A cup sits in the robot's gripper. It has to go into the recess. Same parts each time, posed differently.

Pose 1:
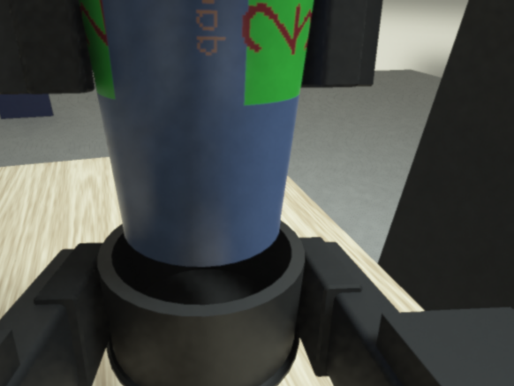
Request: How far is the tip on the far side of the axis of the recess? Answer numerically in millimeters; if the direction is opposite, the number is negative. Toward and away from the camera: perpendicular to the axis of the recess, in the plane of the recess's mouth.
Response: 0.0

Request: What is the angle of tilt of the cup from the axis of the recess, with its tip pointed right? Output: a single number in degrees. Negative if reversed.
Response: 0

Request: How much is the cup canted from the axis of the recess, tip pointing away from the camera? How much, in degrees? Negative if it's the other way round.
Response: 0

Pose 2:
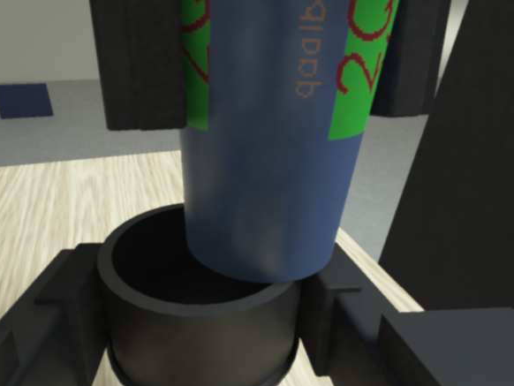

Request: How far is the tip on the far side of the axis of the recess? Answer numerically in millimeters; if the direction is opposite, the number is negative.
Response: 2.6

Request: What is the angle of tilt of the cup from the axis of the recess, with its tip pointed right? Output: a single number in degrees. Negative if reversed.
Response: -1

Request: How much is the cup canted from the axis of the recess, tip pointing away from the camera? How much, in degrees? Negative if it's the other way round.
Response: 0

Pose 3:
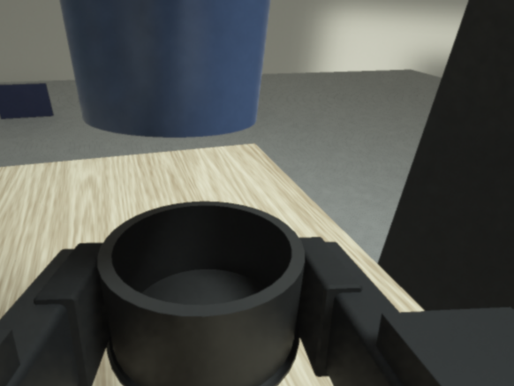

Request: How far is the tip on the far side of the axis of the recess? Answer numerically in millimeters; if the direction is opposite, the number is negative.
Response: 4.4

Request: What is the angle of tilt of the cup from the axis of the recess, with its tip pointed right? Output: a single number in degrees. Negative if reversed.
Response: -1

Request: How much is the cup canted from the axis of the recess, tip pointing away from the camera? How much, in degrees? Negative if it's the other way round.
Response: 0

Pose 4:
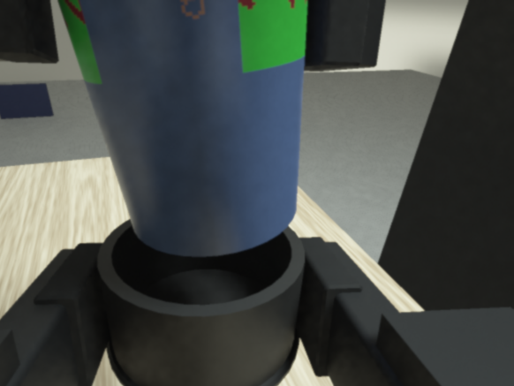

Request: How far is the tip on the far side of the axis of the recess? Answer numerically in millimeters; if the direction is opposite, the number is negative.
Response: -2.6

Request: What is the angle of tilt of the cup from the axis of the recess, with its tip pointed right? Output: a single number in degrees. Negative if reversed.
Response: 7

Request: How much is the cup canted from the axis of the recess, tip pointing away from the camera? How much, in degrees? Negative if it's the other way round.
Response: 2
